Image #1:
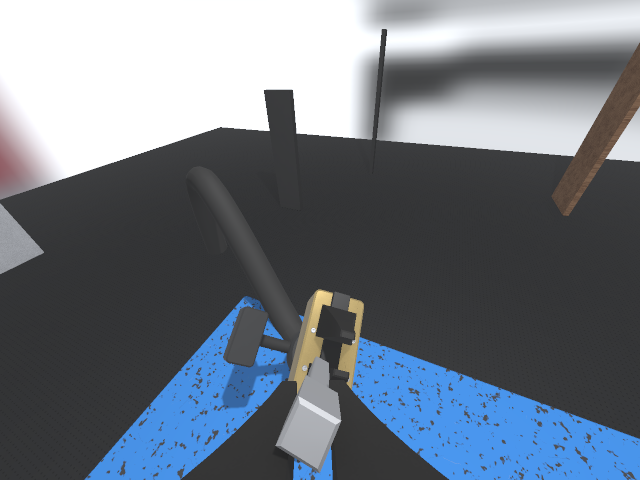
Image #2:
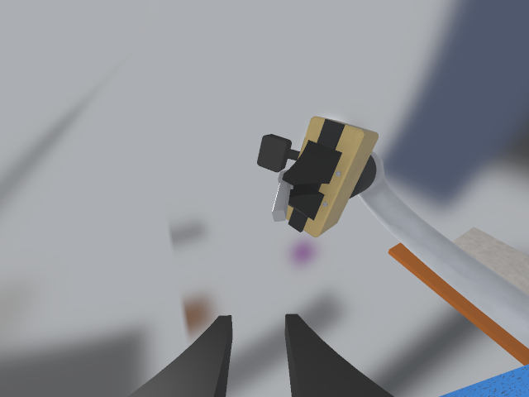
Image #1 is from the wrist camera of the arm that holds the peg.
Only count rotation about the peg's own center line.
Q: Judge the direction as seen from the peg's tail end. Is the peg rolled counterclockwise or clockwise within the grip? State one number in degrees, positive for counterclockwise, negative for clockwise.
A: -27

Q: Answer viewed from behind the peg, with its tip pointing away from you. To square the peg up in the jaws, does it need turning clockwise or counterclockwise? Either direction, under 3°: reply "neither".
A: Counterclockwise
